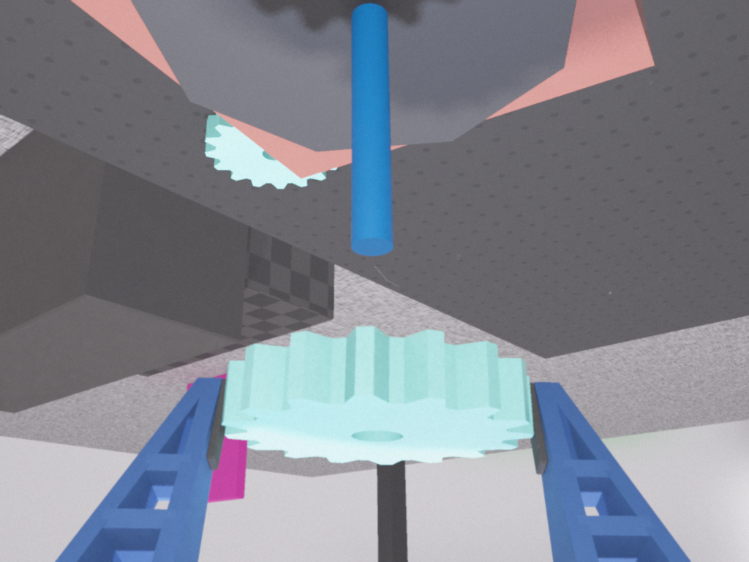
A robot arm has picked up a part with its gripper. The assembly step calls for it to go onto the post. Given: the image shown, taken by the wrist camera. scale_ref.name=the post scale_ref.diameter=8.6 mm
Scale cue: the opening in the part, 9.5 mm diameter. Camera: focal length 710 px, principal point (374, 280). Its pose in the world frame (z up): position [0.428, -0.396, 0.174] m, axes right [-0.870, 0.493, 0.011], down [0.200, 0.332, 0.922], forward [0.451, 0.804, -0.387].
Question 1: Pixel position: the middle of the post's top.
(372, 247)
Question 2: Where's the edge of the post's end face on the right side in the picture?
(393, 246)
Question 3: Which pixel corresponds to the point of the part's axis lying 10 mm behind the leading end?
(377, 432)
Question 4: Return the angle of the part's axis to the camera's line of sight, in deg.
73
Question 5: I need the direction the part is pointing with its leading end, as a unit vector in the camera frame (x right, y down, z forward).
[0.01, -0.91, 0.41]
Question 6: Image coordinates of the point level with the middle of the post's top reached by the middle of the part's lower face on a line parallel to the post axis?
(376, 248)
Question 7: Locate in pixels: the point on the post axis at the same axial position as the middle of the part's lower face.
(373, 378)
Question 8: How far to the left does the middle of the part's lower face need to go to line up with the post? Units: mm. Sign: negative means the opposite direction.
+0.8
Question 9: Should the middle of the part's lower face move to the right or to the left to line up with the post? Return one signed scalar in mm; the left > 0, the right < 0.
+0.8
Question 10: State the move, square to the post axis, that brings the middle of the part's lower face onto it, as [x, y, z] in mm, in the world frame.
[0.5, -0.8, 0.0]
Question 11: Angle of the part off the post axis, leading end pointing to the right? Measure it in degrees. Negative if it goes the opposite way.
+1
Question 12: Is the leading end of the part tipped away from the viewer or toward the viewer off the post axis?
away
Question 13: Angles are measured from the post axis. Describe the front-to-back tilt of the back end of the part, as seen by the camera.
Leaning toward the camera
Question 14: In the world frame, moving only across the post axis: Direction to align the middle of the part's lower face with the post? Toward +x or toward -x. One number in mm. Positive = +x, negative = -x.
+0.5
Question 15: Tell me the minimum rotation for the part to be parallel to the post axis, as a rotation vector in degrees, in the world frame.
[-2, 0, 0]
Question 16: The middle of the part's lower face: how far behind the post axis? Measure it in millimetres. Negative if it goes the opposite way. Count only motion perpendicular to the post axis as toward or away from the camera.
+0.4
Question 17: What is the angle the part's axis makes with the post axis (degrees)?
2
